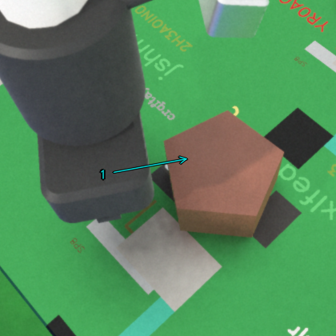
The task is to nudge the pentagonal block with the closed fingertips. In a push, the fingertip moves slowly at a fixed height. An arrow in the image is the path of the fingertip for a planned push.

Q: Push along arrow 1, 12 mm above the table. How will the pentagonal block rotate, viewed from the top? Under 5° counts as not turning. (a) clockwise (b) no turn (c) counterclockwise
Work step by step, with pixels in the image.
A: The push goes from (113, 172) to (186, 158).
In the image, it goes mostly right.
The center of mass is at (221, 177). Projected to the push's height, it's at (221, 182).
The push's line passes above the center of mass.
Pushing right, above the center of mass, turns it clockwise.
Answer: a
